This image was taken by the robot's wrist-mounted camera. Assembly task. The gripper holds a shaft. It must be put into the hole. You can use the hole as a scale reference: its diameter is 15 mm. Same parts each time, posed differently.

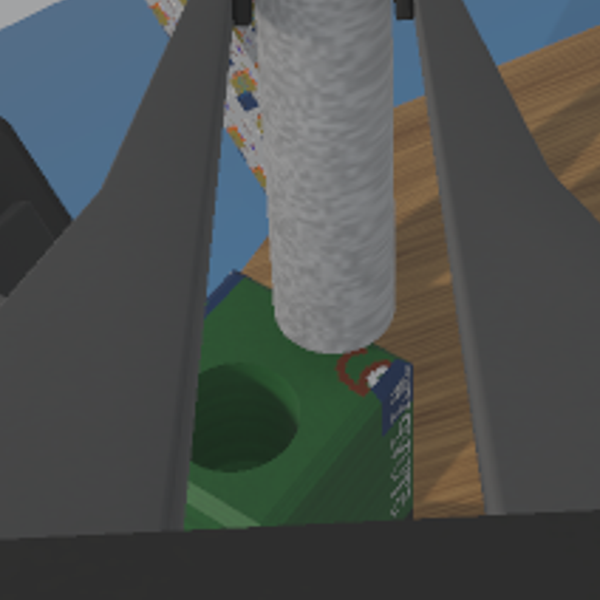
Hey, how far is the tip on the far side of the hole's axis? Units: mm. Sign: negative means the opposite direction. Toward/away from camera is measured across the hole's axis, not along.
11.3
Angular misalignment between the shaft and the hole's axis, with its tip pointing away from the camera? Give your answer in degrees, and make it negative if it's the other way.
0
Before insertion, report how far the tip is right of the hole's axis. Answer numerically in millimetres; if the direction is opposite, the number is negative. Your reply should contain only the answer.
12.3

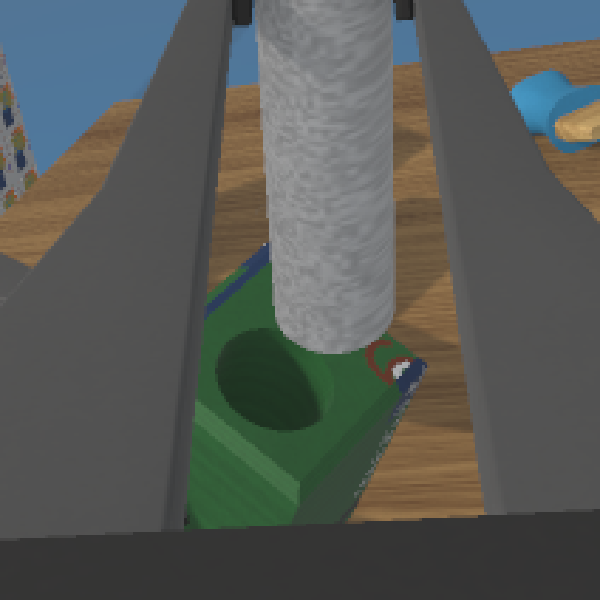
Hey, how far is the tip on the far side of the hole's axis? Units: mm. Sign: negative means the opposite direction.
1.1
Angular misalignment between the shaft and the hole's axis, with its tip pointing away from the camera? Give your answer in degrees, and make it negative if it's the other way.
6
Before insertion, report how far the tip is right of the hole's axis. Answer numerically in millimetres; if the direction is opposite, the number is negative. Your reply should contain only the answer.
3.4

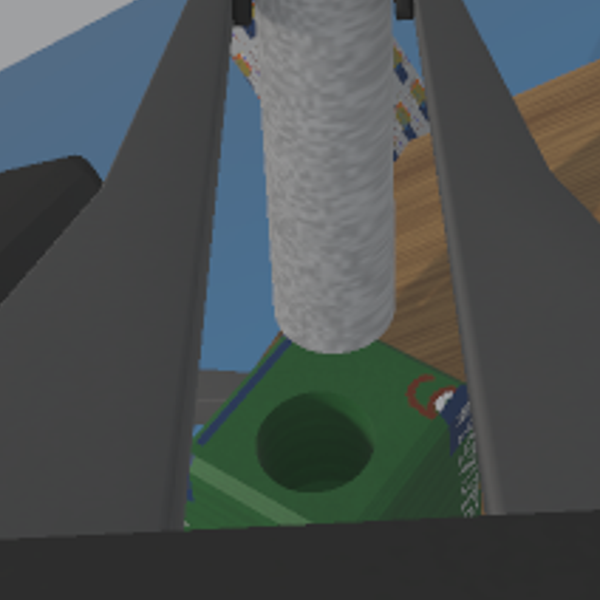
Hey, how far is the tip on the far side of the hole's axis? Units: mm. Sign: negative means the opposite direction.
0.5
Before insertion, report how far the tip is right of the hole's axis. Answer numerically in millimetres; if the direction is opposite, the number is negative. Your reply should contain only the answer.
4.0

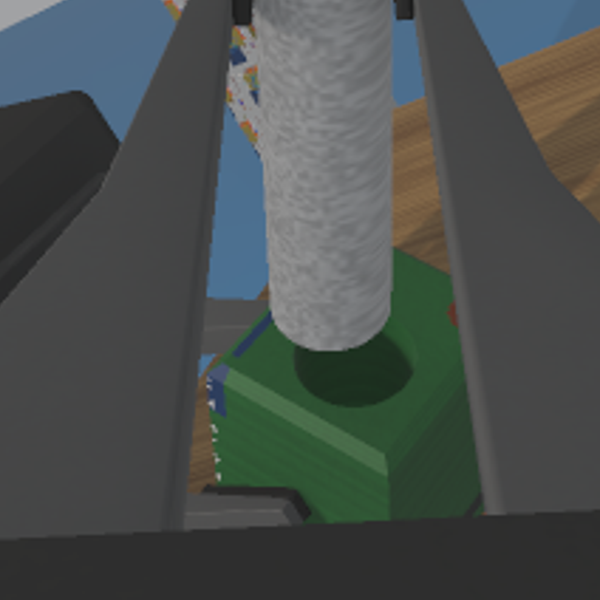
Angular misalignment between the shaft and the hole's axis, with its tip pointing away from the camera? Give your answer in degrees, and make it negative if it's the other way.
1
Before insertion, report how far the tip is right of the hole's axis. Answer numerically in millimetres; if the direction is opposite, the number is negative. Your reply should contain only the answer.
-2.7

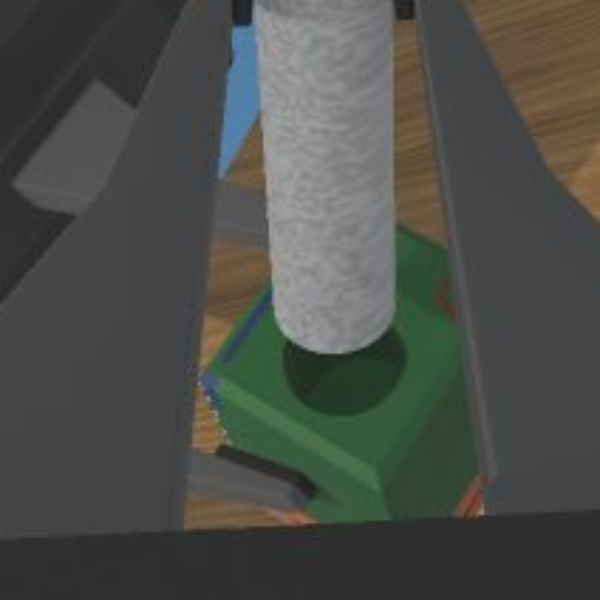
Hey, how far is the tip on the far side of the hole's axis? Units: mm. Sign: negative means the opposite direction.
3.0
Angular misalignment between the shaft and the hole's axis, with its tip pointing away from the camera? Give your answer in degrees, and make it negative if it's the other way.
-14

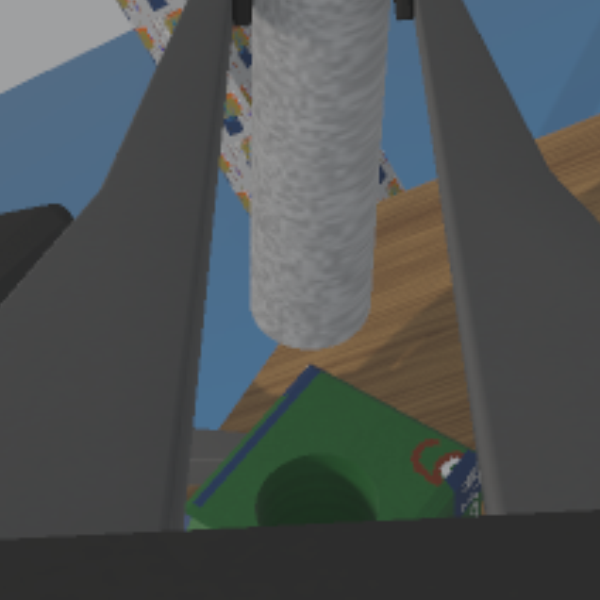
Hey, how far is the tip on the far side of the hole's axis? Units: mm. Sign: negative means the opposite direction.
10.4
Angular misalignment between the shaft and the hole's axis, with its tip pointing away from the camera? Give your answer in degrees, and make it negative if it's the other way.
3

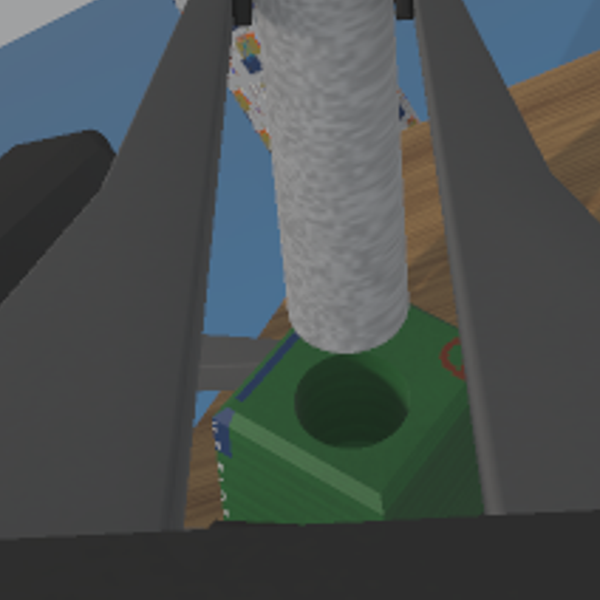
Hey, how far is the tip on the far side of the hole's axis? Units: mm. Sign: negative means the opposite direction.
-6.2
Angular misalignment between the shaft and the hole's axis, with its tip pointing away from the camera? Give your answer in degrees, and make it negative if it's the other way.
0
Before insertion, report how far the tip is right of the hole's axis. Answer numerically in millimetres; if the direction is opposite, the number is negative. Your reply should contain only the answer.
0.2

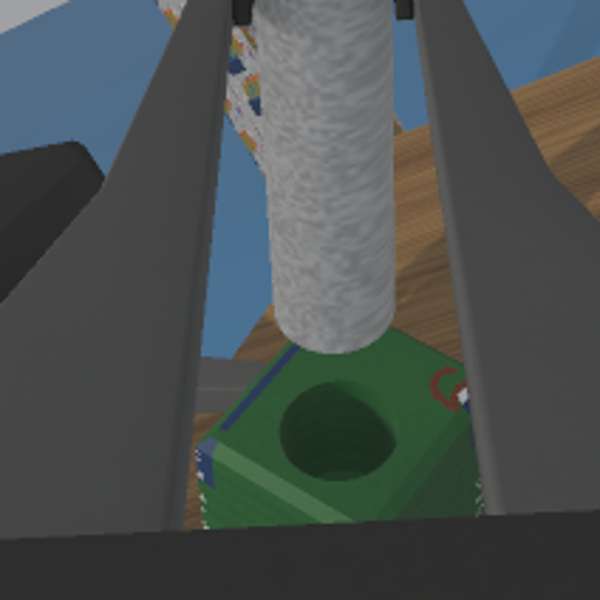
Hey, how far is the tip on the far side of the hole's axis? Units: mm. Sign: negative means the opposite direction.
0.0
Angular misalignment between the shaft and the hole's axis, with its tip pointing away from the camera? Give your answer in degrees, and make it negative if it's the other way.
0
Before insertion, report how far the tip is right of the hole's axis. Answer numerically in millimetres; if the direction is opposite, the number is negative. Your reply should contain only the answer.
0.0
